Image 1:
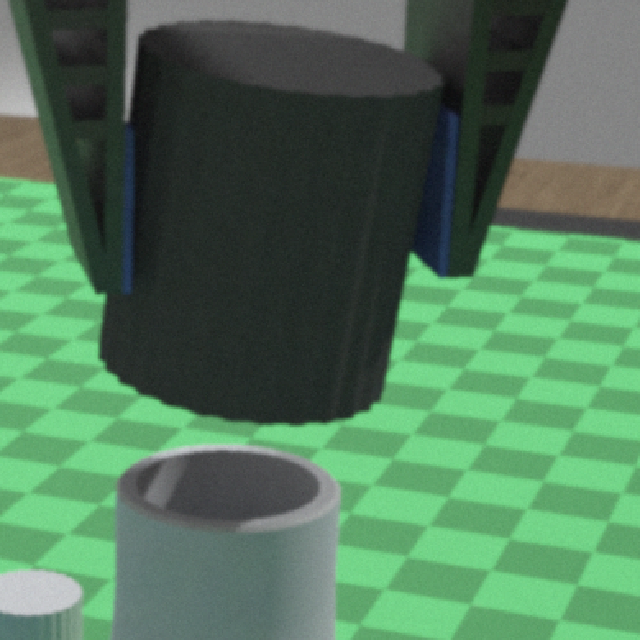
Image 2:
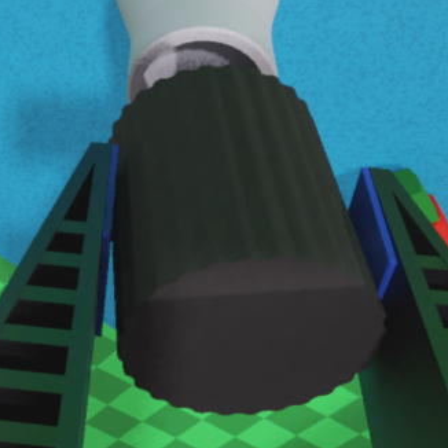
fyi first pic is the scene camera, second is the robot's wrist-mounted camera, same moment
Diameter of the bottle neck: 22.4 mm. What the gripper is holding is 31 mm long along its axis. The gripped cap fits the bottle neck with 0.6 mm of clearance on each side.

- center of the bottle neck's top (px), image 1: (227, 483)
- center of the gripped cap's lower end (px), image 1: (240, 368)
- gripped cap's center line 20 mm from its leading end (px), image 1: (272, 169)
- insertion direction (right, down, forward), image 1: [0.01, 0.92, 0.40]
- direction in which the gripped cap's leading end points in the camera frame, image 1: [-0.10, 0.89, 0.44]
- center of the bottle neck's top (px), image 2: (202, 93)
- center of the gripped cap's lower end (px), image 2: (210, 147)
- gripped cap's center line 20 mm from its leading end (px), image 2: (233, 264)
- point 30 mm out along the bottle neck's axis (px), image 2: (208, 240)
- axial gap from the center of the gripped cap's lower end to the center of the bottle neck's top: 12.2 mm
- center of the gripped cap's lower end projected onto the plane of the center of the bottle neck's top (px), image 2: (207, 95)
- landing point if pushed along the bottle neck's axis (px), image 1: (236, 484)
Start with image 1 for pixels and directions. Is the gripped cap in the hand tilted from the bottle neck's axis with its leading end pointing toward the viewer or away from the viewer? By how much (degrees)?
2° away
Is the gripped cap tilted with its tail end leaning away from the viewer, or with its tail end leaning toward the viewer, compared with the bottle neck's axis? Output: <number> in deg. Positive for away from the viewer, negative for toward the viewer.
-2
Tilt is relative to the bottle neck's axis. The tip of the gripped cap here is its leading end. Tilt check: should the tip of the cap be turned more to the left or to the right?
right
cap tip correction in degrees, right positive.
7
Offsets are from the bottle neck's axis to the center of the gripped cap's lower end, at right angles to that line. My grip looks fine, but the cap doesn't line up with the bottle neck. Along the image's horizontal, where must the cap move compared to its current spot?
To the left of it.
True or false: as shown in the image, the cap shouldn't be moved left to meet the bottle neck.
False
